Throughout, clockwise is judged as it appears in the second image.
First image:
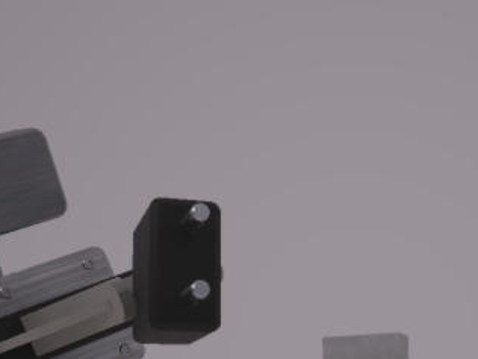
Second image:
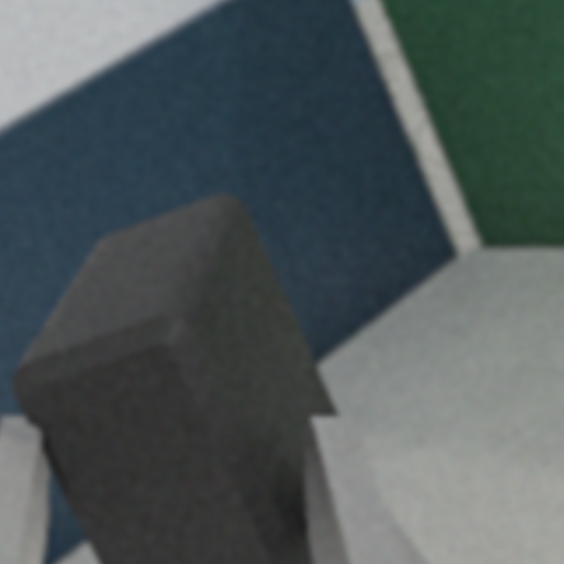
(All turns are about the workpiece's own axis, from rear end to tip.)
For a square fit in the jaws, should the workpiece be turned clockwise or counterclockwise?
clockwise
